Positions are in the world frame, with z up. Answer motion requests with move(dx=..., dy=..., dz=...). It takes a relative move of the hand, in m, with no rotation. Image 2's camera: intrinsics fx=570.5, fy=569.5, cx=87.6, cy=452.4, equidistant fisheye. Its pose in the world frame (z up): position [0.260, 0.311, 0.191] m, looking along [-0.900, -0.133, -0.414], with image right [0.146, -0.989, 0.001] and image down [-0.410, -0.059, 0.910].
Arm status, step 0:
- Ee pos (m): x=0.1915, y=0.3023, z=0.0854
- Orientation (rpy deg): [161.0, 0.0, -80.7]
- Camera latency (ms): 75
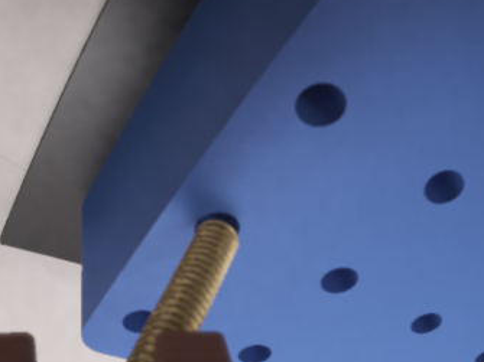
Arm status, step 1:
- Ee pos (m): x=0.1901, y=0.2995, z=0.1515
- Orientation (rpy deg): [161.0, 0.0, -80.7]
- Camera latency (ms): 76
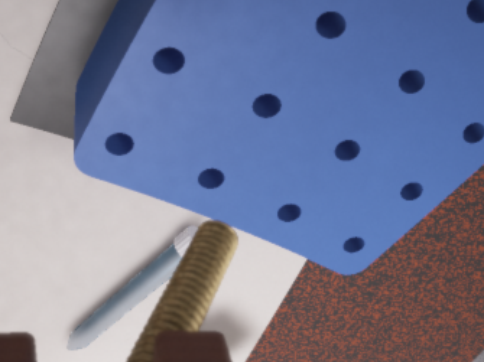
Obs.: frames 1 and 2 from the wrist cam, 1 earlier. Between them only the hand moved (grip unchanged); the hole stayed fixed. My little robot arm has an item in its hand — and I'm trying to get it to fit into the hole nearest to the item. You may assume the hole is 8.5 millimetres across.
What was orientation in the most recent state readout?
[161.0, 0.0, -80.7]

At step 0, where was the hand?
x=0.1915, y=0.3023, z=0.0854

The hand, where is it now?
x=0.1901, y=0.2995, z=0.1515

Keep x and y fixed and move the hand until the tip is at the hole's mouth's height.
move(dx=0.0000, dy=0.0000, dz=-0.0687)

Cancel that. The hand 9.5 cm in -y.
move(dx=0.0000, dy=-0.0950, dz=0.0000)
